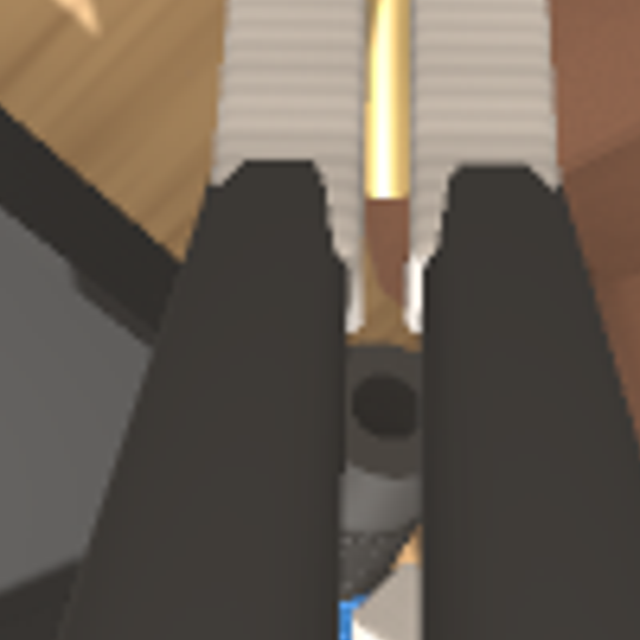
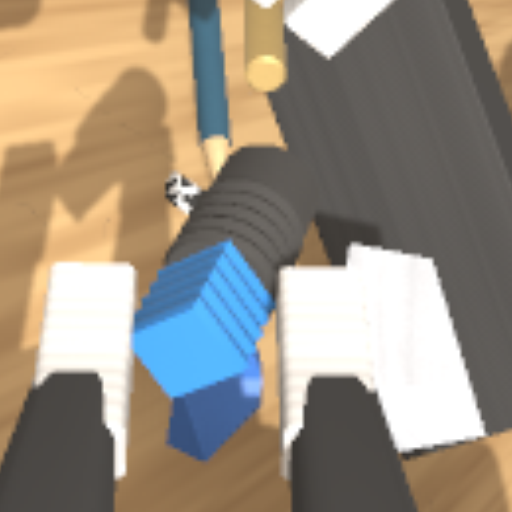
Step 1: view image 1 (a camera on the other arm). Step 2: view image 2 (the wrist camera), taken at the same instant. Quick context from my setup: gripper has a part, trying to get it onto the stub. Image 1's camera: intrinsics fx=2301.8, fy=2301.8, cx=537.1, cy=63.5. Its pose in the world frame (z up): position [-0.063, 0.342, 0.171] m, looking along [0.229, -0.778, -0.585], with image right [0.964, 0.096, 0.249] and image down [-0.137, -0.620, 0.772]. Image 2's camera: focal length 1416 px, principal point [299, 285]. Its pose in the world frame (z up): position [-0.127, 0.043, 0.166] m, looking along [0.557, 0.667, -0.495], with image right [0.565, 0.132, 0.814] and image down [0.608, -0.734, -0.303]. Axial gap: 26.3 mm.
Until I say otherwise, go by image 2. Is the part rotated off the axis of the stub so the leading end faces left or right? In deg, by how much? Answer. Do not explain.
right, 17°
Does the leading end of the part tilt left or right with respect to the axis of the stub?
right
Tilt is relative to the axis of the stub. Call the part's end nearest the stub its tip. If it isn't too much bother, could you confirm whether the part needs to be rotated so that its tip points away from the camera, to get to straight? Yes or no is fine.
No
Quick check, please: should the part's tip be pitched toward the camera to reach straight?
Yes
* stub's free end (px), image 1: [388, 177]
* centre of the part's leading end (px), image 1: [387, 406]
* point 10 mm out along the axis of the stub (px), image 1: [387, 269]
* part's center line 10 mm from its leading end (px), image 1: [356, 468]
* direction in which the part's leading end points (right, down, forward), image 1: [0.32, -0.64, -0.70]
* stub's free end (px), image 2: [265, 76]
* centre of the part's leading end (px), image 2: [269, 188]
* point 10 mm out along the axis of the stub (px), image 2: [266, 116]
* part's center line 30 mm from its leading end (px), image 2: [195, 328]
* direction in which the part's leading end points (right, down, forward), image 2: [0.26, -0.57, 0.78]
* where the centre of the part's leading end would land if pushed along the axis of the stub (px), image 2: [265, 76]
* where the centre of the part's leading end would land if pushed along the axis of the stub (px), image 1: [387, 177]
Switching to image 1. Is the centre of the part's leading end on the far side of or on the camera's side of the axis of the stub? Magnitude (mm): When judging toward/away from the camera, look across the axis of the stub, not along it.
0.0 mm
